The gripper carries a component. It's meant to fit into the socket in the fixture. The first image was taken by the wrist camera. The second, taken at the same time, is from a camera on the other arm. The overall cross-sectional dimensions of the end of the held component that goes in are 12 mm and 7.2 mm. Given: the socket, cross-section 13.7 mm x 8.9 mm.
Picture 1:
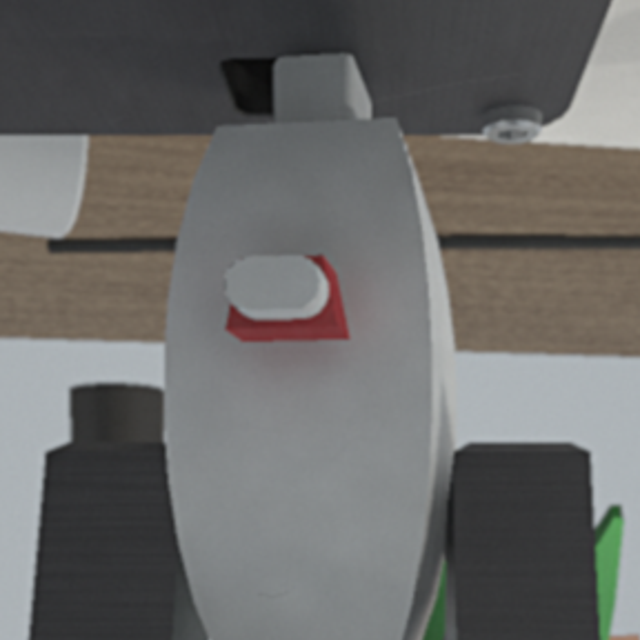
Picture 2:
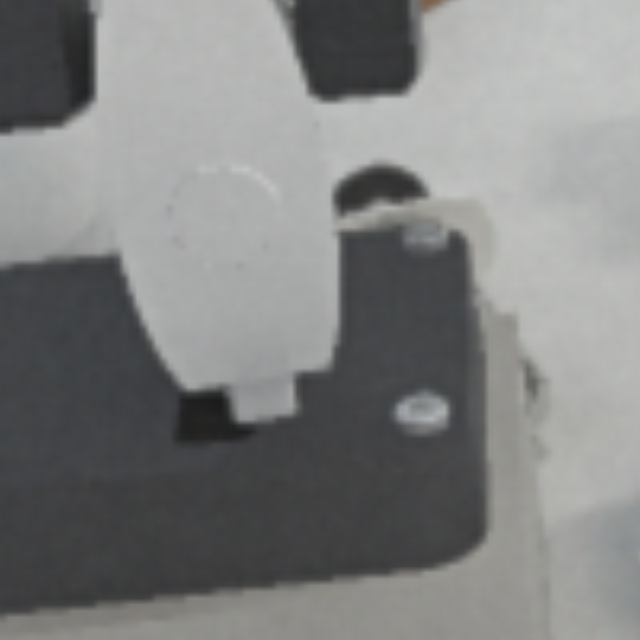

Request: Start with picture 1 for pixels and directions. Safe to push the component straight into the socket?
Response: Not yet. Turn the component 8 degrees clockwise, as seen from its back end. Move the component 5 mm left and 3 mm away from the camera. Then guide it straight in.
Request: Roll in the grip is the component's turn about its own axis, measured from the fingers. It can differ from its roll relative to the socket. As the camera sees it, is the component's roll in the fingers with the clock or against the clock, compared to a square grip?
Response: against the clock
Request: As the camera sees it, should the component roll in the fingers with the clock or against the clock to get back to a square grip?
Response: with the clock
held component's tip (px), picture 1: [325, 81]
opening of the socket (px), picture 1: [274, 89]
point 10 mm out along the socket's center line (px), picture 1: [274, 194]
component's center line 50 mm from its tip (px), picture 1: [325, 618]
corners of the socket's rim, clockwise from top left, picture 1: [217, 58], [317, 58], [325, 115], [237, 115]
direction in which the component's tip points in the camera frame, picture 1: [0.00, -1.00, -0.01]
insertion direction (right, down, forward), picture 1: [0.00, -1.00, -0.01]
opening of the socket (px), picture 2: [218, 410]
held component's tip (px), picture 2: [262, 394]
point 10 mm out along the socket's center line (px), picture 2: [202, 333]
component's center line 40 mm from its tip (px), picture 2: [198, 69]
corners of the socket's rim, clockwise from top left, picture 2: [184, 383], [261, 375], [253, 437], [173, 446]
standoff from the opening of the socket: 0 mm
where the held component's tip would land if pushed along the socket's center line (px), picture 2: [263, 395]
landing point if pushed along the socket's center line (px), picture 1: [325, 79]
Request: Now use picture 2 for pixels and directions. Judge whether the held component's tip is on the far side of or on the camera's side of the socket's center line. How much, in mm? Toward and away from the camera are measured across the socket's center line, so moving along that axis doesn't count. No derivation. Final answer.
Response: far side, 1 mm
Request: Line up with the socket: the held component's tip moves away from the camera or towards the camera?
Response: towards
